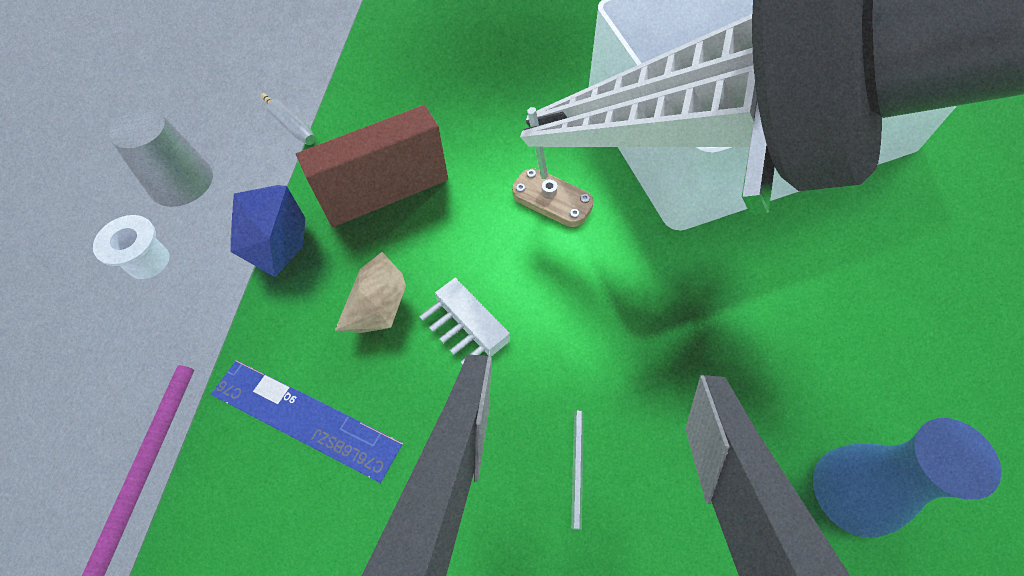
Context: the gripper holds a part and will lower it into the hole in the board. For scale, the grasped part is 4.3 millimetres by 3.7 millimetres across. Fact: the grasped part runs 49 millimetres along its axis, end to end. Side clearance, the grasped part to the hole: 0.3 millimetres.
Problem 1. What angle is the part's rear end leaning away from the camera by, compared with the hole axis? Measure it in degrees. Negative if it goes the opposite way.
-4
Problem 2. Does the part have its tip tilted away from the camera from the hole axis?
yes
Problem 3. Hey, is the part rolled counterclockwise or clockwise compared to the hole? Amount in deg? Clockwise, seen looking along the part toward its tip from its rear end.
Hard to tell from this view: somewhere between 8° counterclockwise and 45° counterclockwise. I'd look again from closer, or from another side.
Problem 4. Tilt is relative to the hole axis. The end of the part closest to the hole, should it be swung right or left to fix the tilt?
It should be swung left.
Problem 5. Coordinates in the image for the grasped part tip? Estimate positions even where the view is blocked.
(544, 176)
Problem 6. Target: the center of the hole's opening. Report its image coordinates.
(549, 185)
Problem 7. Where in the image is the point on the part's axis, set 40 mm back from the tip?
(534, 124)
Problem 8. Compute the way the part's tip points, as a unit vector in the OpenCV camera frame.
[0.16, 0.42, 0.89]
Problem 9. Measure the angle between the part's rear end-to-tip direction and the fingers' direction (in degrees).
65°
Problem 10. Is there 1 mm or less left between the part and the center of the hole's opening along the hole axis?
no
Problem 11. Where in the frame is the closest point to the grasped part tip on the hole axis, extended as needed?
(550, 175)
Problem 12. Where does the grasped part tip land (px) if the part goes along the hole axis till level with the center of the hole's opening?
(544, 186)
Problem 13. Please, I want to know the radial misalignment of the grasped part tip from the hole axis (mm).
3.0 mm
